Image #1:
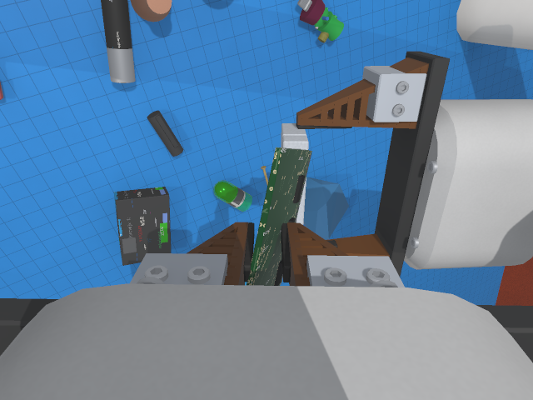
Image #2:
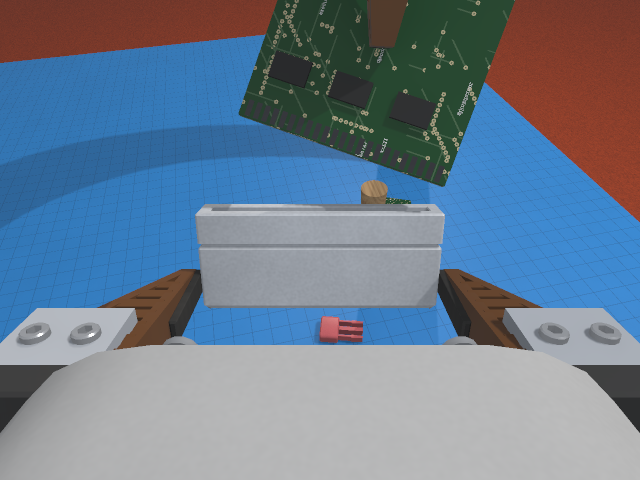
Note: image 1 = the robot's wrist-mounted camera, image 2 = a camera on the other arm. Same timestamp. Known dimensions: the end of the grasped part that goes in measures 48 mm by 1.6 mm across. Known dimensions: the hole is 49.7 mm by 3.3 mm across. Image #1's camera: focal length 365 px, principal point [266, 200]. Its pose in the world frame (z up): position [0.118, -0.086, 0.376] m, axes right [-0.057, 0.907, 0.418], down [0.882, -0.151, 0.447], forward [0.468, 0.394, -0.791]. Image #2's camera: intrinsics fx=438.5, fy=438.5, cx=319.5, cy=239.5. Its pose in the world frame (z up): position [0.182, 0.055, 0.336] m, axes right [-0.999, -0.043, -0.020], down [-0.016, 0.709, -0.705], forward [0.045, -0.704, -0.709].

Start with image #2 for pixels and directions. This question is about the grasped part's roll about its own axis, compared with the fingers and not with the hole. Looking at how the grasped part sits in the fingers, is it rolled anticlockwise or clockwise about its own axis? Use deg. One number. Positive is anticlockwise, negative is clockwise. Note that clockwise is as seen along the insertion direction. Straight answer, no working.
-11.6
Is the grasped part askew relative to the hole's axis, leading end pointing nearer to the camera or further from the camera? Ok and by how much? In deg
nearer, 16.5°
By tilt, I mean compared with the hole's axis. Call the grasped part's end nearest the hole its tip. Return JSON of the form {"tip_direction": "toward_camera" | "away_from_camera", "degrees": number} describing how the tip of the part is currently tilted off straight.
{"tip_direction": "toward_camera", "degrees": 16.5}
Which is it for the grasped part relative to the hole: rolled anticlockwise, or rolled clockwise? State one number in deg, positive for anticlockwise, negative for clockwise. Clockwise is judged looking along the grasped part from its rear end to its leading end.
-8.8
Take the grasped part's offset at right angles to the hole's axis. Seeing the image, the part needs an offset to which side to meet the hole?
The left
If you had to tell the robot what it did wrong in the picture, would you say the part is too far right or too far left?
I'd say it's too far right.
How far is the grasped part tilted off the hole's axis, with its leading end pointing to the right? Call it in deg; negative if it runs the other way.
-19.6
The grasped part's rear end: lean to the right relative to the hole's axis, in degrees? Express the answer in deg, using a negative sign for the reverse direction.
19.6
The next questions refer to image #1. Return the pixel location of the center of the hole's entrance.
[292, 210]
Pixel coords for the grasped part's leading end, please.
[294, 218]
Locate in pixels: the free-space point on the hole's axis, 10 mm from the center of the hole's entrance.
[294, 223]
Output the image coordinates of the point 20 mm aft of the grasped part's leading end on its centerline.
[281, 229]
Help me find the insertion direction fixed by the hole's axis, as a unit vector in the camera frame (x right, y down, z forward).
[0.01, -0.47, 0.88]
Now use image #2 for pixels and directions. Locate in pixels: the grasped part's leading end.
[339, 150]
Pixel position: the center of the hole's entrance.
[319, 208]
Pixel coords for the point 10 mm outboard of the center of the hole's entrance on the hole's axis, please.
[319, 165]
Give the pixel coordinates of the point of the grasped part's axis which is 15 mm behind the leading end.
[363, 85]
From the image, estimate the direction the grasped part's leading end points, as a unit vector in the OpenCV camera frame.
[-0.34, 0.94, 0.06]
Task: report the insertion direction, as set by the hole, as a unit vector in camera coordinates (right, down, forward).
[0.00, 0.94, 0.34]
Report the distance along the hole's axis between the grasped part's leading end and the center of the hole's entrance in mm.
13 mm
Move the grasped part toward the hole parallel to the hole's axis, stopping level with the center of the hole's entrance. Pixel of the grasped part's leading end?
[338, 208]
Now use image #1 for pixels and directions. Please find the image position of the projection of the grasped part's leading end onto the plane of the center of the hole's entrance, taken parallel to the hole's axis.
[292, 200]
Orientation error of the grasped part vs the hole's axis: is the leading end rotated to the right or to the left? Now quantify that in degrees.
right, 12.1°
